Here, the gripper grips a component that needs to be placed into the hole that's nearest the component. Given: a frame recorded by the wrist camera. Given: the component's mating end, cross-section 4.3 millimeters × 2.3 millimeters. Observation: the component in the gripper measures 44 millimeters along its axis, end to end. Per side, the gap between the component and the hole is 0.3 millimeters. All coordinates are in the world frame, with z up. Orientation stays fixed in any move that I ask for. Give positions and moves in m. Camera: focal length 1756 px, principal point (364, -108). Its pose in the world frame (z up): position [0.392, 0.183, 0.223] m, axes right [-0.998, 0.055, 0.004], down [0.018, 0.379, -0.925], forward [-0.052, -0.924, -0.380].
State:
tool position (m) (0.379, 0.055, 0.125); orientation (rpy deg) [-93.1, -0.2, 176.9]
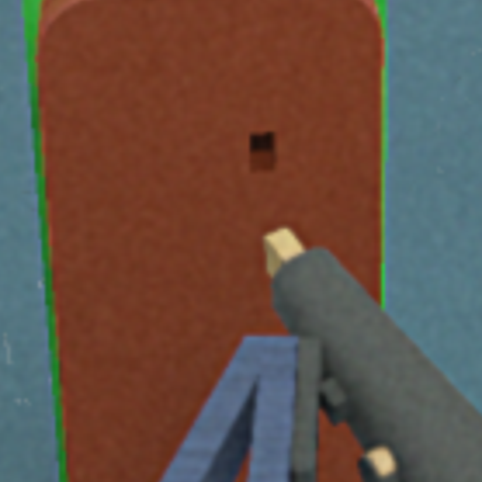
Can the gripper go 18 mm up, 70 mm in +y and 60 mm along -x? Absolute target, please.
(0.319, 0.125, 0.143)
